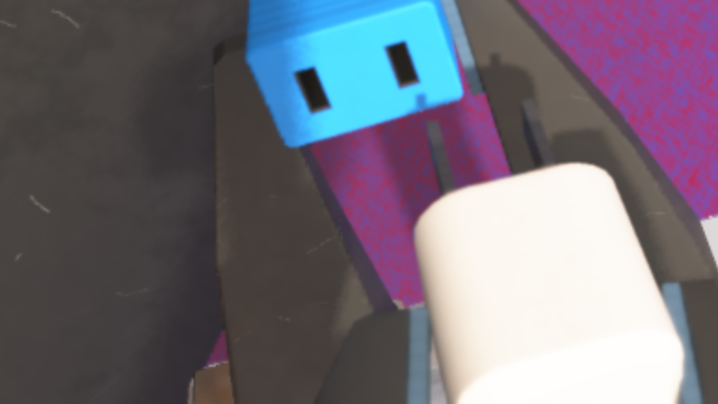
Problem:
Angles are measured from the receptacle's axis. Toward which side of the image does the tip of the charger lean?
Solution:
Left
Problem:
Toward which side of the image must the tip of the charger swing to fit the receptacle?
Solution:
Right
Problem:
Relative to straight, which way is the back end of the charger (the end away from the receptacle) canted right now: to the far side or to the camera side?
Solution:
Far side
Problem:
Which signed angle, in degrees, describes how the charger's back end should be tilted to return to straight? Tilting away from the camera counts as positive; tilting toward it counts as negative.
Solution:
-5°
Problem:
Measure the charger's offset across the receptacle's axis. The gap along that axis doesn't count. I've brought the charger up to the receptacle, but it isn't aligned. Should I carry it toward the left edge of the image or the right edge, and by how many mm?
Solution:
The left edge, 15.5 mm
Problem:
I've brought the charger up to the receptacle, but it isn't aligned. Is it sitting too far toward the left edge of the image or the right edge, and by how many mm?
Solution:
The right edge, 15.5 mm
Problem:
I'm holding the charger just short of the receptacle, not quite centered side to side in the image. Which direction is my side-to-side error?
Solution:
Rightward.
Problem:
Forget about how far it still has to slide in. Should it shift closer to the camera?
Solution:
Yes
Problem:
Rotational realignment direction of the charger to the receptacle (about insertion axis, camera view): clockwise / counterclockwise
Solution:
counterclockwise
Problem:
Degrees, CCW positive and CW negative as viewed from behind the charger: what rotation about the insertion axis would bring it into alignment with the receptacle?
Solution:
9°
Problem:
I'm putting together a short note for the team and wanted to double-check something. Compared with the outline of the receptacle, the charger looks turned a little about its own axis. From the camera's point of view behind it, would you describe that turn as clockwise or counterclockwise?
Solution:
Clockwise
